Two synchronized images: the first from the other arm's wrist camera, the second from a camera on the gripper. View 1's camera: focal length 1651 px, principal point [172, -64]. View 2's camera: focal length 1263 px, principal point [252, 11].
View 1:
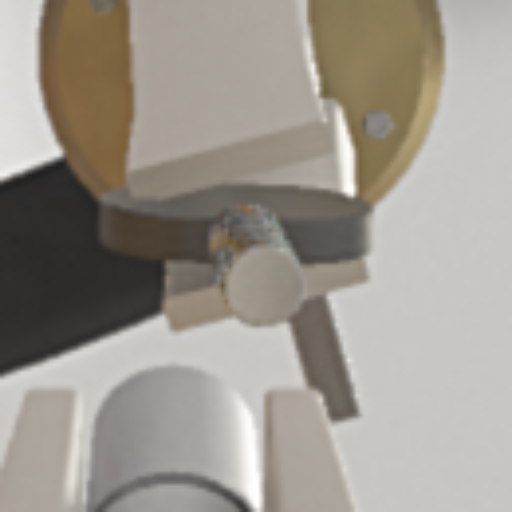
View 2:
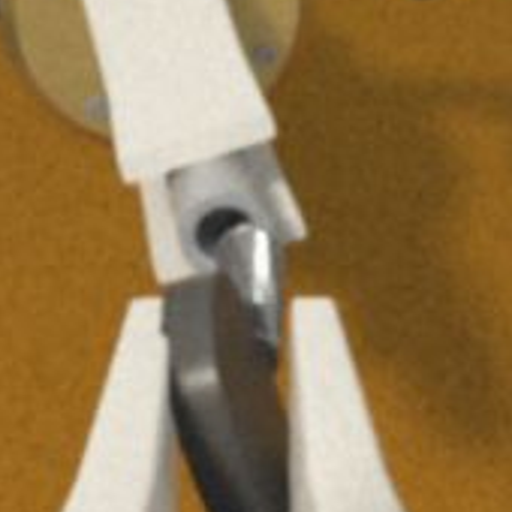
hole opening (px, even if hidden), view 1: [172, 439]
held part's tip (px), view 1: [264, 287]
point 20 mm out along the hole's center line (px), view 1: [172, 324]
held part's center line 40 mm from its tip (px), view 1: [230, 205]
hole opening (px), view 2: [226, 237]
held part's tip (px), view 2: [249, 252]
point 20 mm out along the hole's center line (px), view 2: [247, 308]
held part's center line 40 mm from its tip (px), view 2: [233, 496]
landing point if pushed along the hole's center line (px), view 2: [225, 177]
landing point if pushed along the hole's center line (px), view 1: [280, 412]
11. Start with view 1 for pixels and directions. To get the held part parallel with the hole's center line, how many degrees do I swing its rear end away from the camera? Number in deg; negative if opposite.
-11.3
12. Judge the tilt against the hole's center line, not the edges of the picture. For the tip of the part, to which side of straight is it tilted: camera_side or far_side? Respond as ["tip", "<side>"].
["tip", "camera_side"]
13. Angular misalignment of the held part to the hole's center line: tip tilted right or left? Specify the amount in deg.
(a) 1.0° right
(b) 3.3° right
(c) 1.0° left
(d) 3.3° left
b
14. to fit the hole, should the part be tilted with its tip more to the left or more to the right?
left
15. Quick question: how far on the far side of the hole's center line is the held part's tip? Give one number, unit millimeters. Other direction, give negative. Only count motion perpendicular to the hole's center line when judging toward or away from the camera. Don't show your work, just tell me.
-1.8
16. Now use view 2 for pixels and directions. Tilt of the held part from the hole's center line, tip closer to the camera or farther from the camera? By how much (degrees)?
closer, 2.7°
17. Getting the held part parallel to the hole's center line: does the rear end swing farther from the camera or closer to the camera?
closer
